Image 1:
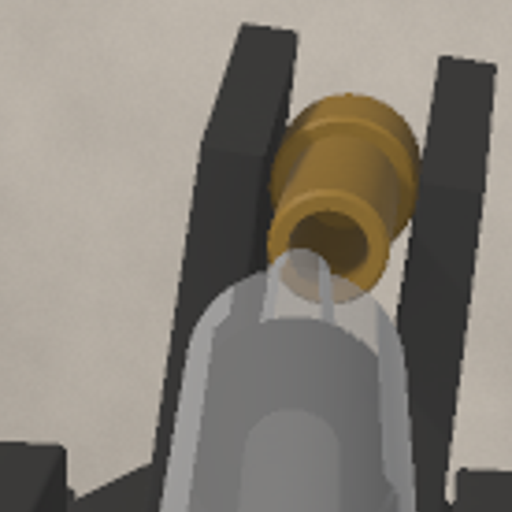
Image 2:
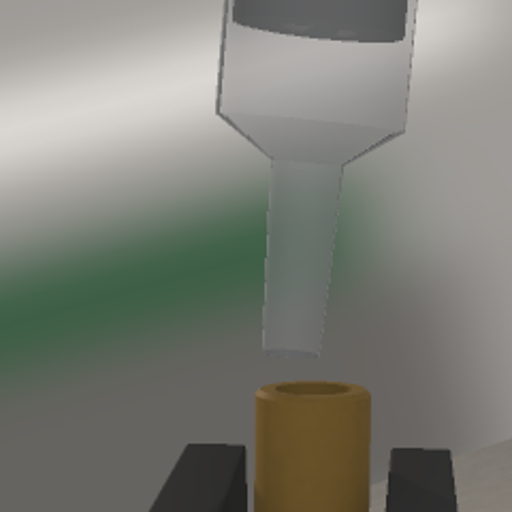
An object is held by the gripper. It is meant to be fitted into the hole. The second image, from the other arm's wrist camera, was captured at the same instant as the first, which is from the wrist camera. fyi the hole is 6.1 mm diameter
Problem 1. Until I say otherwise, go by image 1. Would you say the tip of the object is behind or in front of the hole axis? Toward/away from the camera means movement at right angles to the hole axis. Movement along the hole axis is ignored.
Behind
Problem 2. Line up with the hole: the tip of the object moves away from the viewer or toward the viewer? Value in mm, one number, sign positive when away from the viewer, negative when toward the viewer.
-1.7
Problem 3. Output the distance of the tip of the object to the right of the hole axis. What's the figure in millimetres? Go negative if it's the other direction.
-1.5
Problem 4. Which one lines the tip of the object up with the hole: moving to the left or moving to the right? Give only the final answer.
Right
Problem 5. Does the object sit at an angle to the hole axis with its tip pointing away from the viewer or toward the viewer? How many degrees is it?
0 deg
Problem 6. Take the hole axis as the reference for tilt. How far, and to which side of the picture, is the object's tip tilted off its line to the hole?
4° to the left
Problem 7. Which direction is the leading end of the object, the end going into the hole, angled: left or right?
left
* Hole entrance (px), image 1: (328, 249)
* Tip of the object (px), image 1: (300, 277)
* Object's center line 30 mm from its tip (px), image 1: (292, 448)
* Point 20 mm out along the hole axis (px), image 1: (304, 343)
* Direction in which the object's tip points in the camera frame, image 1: [-0.05, -0.33, 0.94]
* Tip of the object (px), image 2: (290, 353)
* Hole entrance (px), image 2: (313, 388)
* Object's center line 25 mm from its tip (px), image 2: (319, 25)
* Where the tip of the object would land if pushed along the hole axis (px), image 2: (290, 391)
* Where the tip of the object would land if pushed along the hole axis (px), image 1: (303, 264)
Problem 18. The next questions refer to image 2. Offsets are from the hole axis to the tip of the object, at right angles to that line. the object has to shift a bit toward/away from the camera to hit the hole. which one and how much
away, 1.3 mm
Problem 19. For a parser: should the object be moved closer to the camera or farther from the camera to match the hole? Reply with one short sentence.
It should be moved farther from the camera.
